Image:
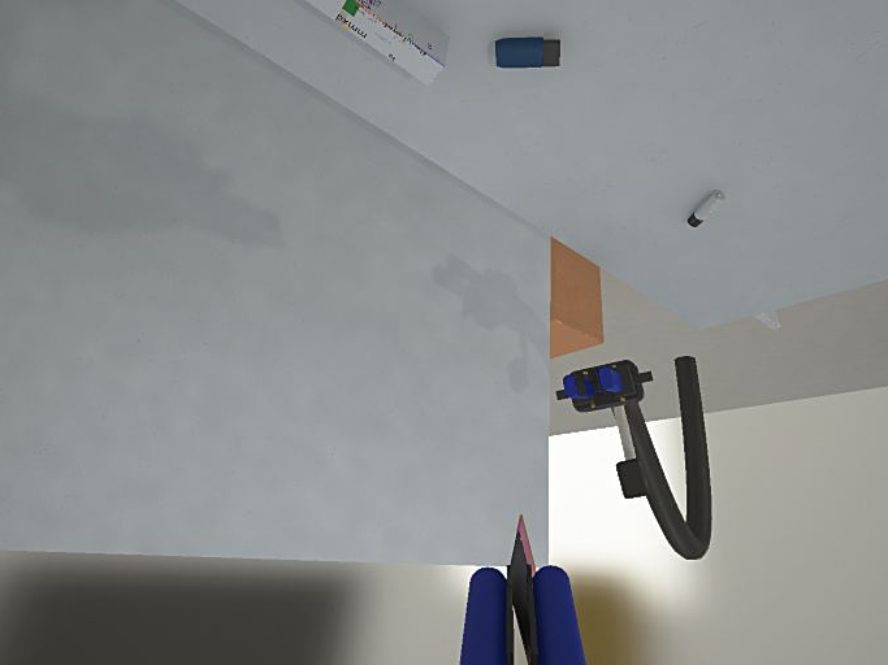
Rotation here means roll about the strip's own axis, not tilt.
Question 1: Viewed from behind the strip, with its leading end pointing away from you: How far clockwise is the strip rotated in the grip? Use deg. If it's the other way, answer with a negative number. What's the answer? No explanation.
-12
